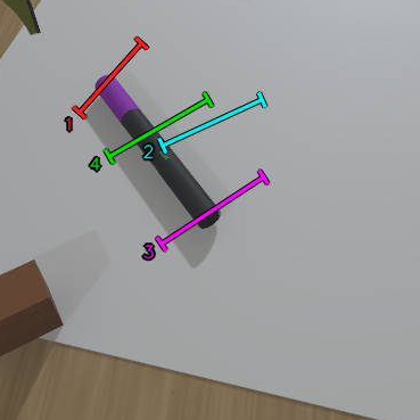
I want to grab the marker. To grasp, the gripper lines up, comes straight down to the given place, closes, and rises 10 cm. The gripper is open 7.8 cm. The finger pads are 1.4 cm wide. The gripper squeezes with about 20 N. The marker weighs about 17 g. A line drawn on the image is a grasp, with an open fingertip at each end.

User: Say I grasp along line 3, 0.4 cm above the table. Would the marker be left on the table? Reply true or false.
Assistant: false
